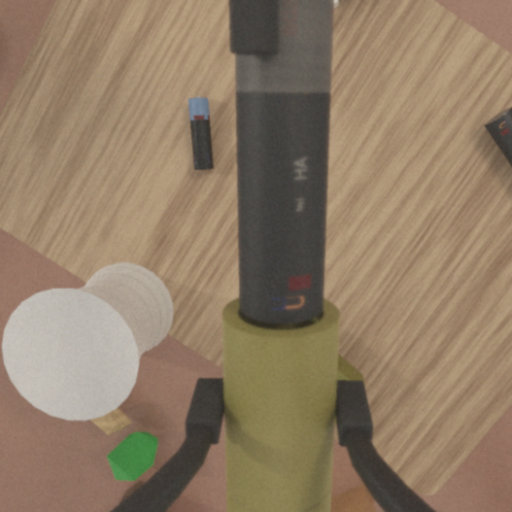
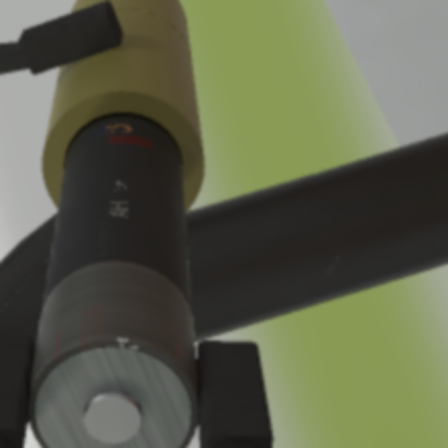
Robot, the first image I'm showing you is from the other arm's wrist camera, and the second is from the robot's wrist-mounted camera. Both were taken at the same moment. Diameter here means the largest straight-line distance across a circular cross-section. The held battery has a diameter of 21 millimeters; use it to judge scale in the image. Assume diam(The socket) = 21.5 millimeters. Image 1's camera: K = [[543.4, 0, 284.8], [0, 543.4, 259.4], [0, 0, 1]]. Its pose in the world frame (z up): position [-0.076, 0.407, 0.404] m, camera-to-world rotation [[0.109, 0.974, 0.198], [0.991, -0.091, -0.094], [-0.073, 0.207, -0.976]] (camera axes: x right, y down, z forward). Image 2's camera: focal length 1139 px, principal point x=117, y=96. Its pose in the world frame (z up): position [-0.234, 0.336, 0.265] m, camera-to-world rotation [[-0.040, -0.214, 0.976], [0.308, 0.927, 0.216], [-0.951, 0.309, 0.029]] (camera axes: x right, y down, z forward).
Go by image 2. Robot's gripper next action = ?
It's lined up and straight, so push it straight in.
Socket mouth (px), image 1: x=281, y=311
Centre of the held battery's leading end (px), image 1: x=281, y=307
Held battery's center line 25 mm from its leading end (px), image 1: x=282, y=209
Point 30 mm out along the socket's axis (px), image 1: x=282, y=193
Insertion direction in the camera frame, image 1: [-0.01, 0.95, 0.31]
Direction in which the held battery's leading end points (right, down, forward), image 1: [-0.01, 0.95, 0.31]
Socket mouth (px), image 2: x=123, y=167
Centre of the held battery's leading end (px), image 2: x=123, y=170
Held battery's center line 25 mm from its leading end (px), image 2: x=120, y=237
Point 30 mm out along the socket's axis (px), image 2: x=120, y=248
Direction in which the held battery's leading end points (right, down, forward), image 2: [0.02, -0.36, 0.93]
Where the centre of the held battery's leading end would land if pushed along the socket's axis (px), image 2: x=123, y=167
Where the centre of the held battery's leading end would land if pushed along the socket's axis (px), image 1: x=281, y=311
